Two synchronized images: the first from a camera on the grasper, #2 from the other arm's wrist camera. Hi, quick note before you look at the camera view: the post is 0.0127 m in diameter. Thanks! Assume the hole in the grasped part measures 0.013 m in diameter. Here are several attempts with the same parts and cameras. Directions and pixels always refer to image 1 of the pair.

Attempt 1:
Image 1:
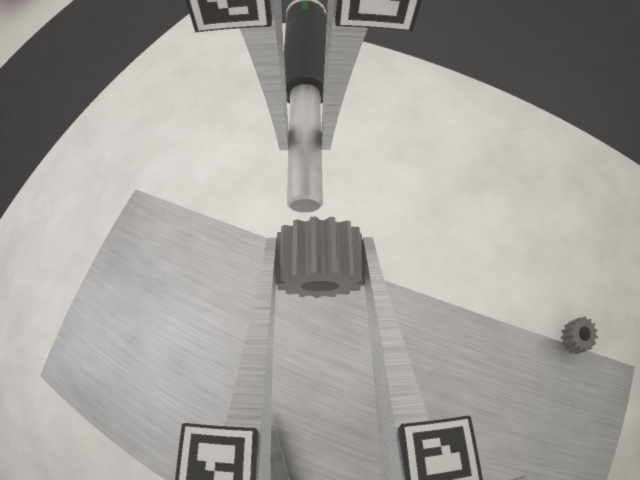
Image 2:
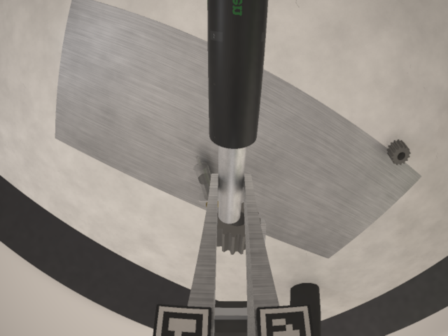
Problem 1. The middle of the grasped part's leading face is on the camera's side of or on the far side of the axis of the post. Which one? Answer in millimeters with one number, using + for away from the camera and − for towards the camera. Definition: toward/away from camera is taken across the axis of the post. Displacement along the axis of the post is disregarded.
6

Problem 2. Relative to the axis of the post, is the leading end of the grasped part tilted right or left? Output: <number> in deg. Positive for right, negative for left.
0
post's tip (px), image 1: (304, 206)

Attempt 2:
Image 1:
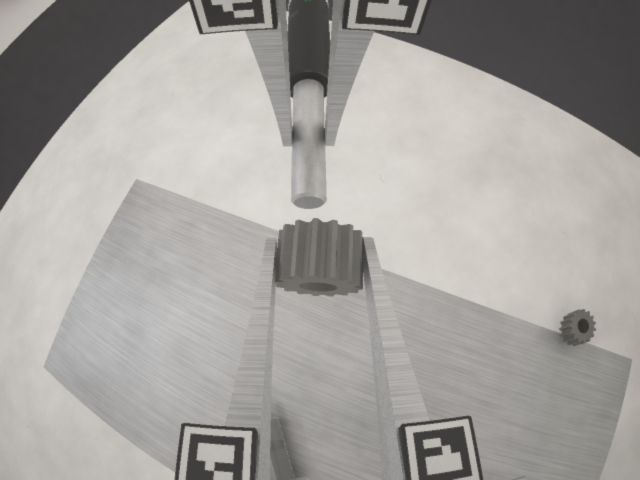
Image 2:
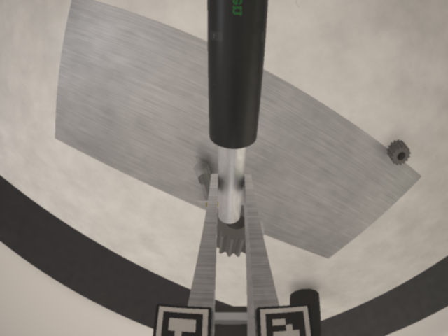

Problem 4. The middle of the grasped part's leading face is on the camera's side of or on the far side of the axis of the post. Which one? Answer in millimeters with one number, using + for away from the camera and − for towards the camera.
5

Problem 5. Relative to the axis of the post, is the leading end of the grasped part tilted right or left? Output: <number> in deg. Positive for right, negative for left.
4
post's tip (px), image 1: (308, 202)
